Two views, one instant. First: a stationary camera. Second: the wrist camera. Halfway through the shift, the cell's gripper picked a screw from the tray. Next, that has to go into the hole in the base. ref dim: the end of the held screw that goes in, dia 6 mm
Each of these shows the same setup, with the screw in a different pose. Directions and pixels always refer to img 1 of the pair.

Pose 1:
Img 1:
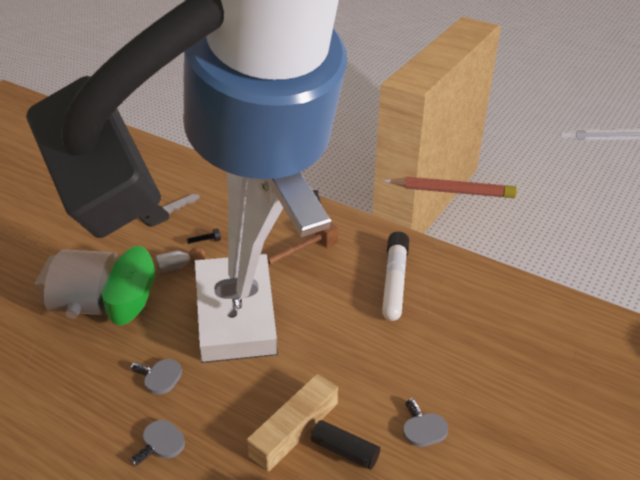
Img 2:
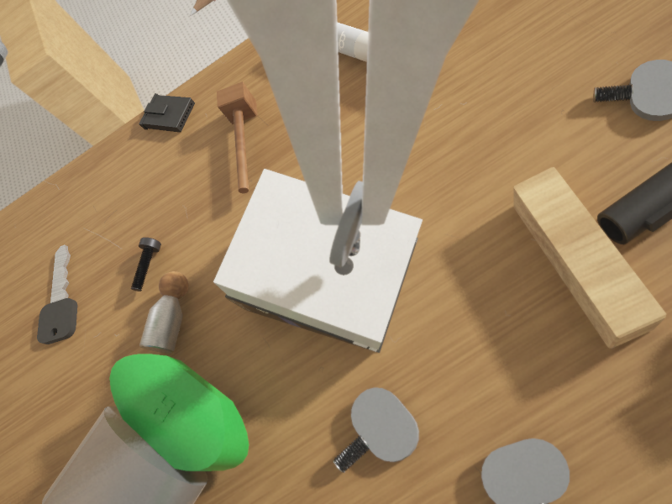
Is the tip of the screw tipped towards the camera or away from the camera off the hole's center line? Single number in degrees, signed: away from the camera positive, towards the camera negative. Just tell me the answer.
0

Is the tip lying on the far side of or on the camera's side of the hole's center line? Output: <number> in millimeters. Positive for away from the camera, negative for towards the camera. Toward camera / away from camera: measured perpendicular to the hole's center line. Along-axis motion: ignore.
-1.4

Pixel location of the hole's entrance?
(232, 313)

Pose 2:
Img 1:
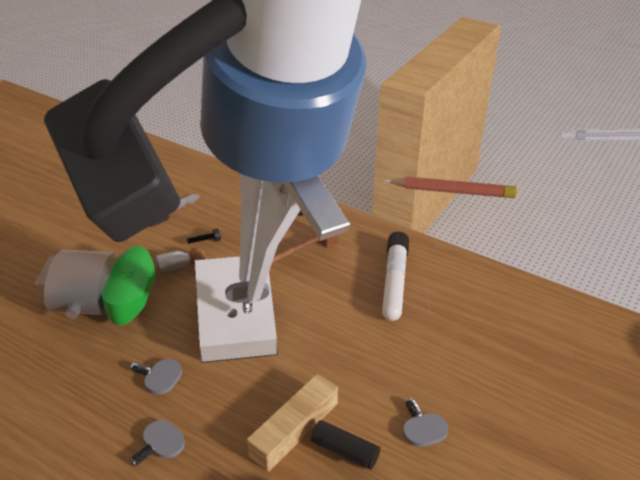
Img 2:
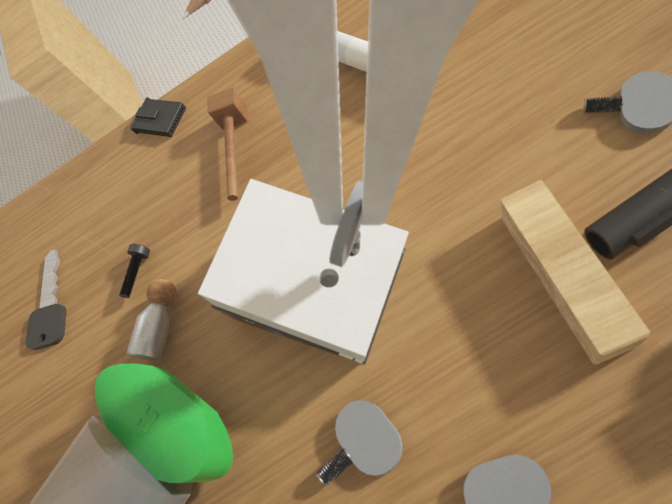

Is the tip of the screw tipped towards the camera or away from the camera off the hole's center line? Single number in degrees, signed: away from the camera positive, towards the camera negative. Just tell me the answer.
-1

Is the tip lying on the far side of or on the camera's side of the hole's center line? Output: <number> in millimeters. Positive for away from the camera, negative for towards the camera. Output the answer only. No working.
-4.6

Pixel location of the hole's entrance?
(232, 313)
